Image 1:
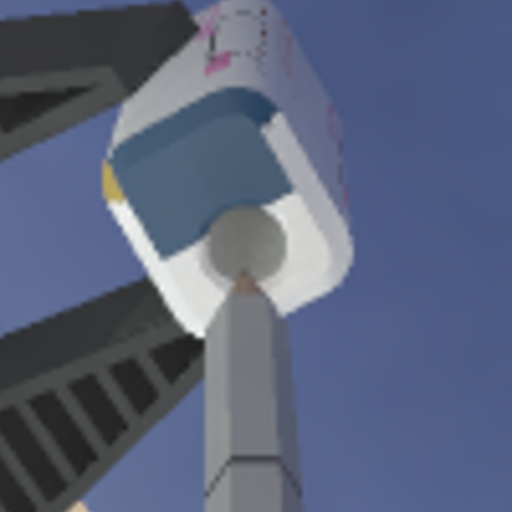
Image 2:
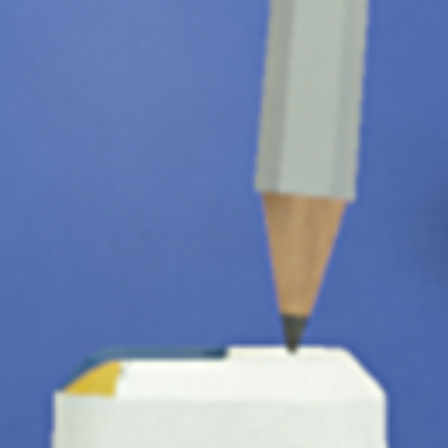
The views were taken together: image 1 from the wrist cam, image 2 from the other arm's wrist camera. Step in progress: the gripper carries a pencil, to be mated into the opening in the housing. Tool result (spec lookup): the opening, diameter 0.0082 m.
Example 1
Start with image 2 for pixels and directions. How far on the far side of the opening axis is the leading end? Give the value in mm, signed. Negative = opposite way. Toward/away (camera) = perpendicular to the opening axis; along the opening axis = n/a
-1.3
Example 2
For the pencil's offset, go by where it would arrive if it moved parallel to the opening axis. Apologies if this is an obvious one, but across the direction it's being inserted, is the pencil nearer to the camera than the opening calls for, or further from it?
nearer
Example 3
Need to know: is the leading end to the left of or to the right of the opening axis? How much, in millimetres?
2.1 mm right
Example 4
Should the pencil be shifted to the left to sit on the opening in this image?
Yes
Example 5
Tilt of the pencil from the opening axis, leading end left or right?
Left
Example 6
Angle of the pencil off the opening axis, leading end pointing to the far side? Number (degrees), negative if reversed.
1
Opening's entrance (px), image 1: [246, 248]
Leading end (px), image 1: [245, 272]
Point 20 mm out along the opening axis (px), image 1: [241, 324]
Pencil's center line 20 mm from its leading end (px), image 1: [248, 369]
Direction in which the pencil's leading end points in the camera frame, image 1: [-0.03, -0.26, 0.96]
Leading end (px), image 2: [291, 353]
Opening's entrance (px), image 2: [264, 354]
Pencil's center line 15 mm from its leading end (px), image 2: [307, 153]
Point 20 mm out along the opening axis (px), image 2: [261, 93]
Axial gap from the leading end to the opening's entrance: 0.2 mm
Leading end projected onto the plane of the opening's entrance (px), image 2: [291, 356]
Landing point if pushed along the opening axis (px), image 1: [245, 272]
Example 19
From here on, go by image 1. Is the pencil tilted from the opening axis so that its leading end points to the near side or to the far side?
Near side
